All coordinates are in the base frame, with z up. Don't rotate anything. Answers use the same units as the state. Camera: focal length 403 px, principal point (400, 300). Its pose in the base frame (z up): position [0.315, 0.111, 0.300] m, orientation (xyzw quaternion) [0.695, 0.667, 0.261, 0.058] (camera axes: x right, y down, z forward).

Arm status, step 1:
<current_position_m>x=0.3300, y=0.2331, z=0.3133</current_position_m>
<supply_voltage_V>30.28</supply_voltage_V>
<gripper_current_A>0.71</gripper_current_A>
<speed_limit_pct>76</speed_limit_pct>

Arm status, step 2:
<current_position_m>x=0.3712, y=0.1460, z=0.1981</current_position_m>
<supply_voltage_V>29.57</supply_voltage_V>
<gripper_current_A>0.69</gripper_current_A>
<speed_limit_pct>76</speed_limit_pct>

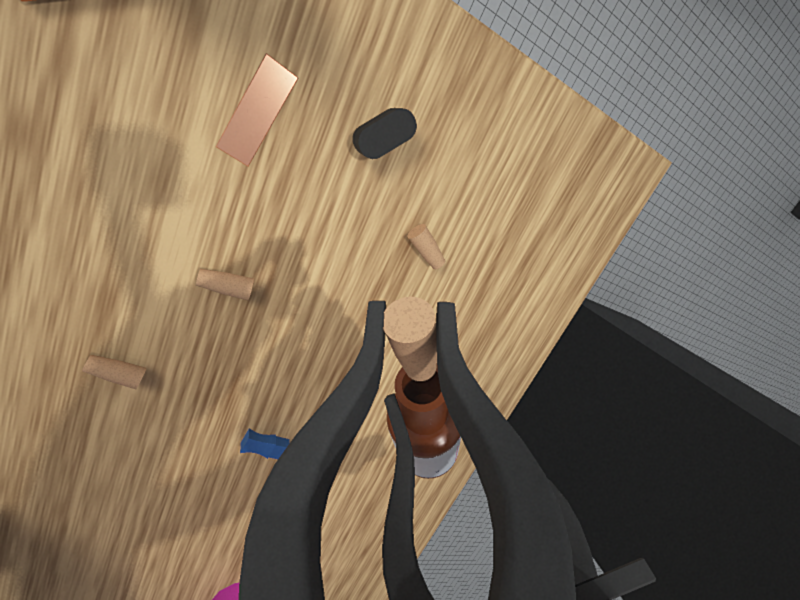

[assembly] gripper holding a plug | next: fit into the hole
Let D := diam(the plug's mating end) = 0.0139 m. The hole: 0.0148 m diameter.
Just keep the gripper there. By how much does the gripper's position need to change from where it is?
x=0.0000, y=0.0000, z=0.0000

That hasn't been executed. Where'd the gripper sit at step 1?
x=0.3300, y=0.2331, z=0.3133

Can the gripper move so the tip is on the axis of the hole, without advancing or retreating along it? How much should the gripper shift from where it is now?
x=0.0010, y=-0.0005, z=0.0015
